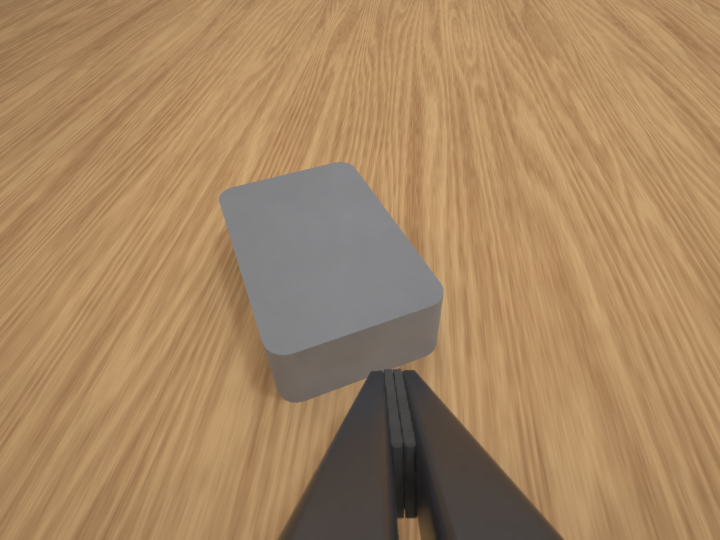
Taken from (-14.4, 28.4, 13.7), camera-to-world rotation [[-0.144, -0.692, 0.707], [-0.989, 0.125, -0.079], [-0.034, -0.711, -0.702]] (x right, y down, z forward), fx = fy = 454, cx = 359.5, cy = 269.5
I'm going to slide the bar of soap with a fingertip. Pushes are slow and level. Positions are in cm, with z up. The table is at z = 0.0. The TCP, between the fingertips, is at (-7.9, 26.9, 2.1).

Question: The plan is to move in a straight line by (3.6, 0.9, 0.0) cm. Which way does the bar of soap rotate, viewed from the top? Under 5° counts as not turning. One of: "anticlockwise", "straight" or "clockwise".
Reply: straight
